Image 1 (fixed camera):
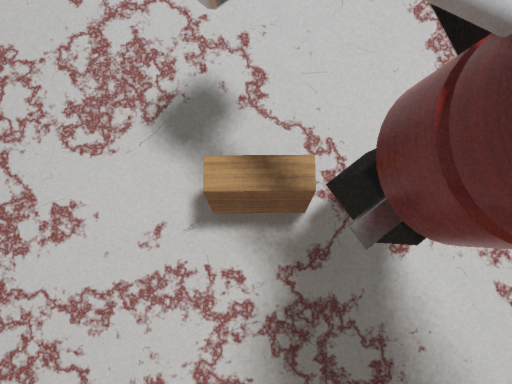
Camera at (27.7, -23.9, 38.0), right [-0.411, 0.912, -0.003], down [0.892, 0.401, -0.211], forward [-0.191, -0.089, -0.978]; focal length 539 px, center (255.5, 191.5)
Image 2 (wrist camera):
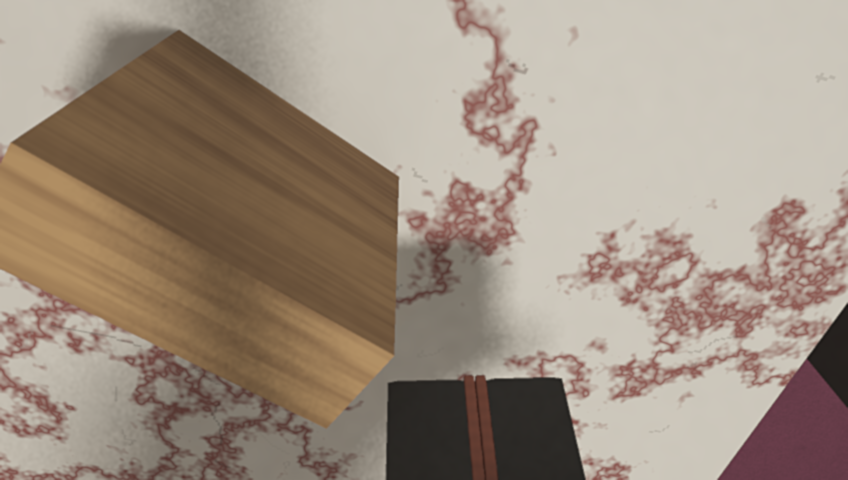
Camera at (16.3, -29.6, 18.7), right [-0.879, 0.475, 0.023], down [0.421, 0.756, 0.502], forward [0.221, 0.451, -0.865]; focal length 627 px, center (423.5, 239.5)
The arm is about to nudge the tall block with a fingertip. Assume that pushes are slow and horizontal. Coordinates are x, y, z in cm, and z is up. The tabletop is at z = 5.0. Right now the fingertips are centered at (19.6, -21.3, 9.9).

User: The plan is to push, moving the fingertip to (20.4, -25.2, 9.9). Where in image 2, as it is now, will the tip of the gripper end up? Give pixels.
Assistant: (324, 278)

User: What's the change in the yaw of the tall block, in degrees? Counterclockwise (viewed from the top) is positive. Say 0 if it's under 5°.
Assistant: 9
